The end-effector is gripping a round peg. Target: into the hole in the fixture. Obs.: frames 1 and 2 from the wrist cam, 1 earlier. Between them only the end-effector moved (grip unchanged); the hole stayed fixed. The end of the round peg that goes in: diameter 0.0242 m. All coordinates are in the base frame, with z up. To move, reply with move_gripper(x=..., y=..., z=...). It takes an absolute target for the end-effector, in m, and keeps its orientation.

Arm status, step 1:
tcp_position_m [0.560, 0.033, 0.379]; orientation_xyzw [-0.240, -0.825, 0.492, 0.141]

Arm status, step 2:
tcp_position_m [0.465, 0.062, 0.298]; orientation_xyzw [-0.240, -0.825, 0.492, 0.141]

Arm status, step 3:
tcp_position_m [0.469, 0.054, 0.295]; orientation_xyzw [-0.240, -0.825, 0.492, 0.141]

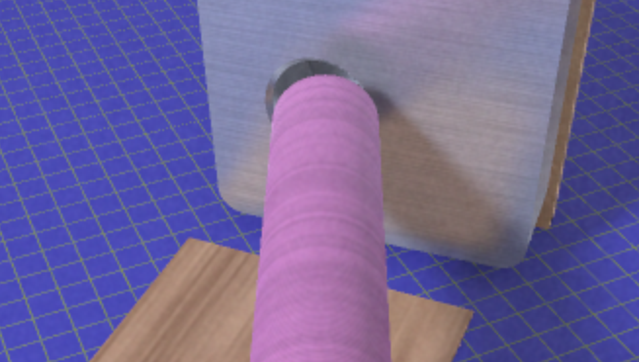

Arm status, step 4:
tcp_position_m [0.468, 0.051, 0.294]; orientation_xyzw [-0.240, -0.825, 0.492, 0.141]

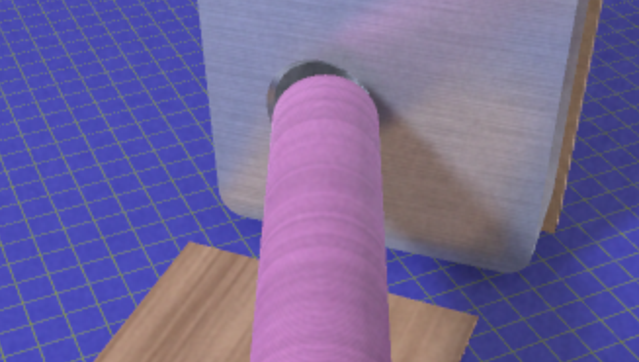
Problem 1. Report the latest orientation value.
[-0.240, -0.825, 0.492, 0.141]
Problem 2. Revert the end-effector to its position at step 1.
move_gripper(x=0.560, y=0.033, z=0.379)
